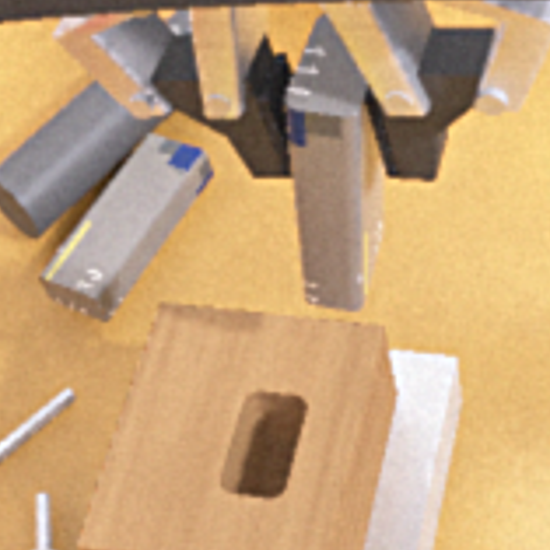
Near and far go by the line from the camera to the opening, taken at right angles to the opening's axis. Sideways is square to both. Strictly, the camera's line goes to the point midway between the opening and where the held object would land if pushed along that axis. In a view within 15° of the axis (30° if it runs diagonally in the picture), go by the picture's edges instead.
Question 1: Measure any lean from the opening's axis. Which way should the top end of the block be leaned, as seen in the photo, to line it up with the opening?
Left

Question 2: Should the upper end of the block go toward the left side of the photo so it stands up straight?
Yes

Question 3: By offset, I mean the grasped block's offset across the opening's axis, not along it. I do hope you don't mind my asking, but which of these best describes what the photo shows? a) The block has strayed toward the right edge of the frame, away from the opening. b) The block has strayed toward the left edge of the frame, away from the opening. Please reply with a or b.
a

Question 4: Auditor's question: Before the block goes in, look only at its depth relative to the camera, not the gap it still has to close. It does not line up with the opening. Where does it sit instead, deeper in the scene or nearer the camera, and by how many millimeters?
Deeper in the scene, 22 mm

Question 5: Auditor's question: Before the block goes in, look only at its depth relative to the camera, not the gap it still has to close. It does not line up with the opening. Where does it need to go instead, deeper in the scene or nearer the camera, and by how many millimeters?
Nearer the camera, 22 mm

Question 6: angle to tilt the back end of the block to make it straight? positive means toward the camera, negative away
-5.1°
